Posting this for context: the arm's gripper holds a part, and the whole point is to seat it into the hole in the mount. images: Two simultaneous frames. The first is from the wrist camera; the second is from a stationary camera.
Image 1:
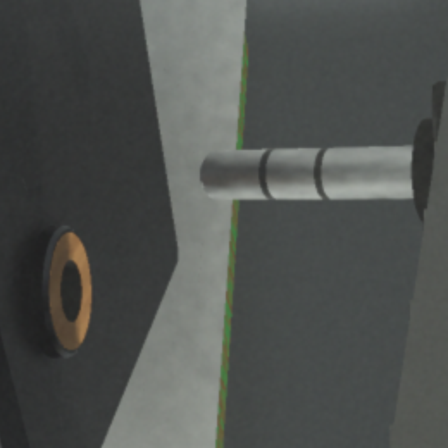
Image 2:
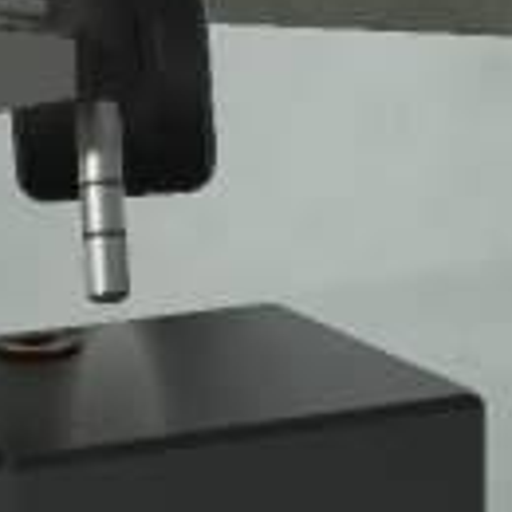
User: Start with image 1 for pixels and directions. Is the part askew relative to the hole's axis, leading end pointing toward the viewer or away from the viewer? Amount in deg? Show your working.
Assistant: If it were straight, the part would be seen about 79° from end-on
It's seen about 59° from end-on
Its back end leans 79 - 59 = 20° toward the viewer, so its leading end points away from the viewer
Answer: 20 degrees away

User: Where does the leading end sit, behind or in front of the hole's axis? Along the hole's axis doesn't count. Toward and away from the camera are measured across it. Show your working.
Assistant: Image 1: leading end at [208, 175], hole at [71, 290]
Image 2: leading end at [108, 301], hole at [36, 341]
Let g be the gap along the axis, d the offset away from image 1's camera, and s the offset downward in image 1
s ≈ -12.8 mm
In image 1 it looks 17.2 mm out along the axis: 0.94 g + 0.33 d + 0.02 s = 17.2
In image 2 it looks 5.3 mm out along the axis: 0.97 g - 0.23 d + 0.02 s = 5.3
Solving: g = 10.9 mm, d = 21.8 mm
Answer: behind

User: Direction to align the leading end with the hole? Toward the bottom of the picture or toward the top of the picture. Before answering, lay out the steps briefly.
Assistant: Leading end at [208, 175], hole at [71, 290]
Gap along the axis ≈ 10.9 mm
Pushed straight in, it lands at [125, 178]
Its miss has a component of 108.3 px toward the top of the picture
Scale that way ≈ 8.44 px/mm
Offset = 108.3 / 8.44 = 12.8 mm
Answer: down

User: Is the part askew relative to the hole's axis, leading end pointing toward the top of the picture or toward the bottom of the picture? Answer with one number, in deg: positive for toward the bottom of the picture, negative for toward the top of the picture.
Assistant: -3

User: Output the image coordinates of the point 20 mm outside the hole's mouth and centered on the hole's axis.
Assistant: [259, 282]

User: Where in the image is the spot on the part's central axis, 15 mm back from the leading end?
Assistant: [313, 173]

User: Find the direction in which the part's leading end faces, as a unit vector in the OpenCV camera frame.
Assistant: [-0.94, 0.00, 0.34]

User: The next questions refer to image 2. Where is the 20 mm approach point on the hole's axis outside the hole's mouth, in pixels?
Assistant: [30, 214]

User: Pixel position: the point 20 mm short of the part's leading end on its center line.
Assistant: [100, 166]

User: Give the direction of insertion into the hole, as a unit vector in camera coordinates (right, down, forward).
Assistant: [0.04, 0.98, 0.18]

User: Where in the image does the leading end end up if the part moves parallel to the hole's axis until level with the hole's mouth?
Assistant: [111, 374]

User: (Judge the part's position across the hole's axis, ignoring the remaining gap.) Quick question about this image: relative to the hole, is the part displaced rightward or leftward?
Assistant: It's displaced rightward.

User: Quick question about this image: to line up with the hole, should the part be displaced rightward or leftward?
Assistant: It should be displaced leftward.
